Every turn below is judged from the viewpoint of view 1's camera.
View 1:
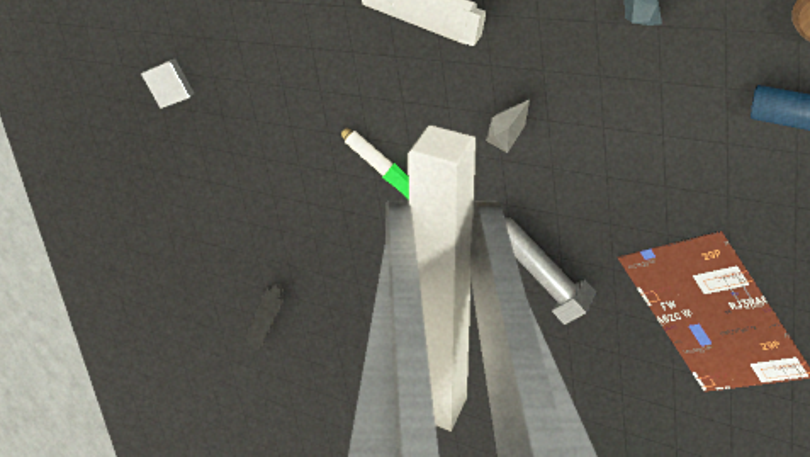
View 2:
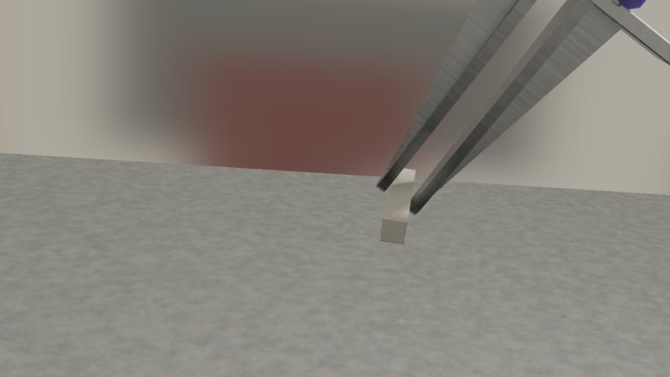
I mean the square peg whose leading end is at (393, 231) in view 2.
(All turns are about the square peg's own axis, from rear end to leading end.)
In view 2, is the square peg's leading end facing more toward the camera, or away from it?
Toward
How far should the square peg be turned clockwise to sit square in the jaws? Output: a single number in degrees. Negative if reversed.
-28
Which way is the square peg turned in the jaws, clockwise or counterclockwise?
Clockwise
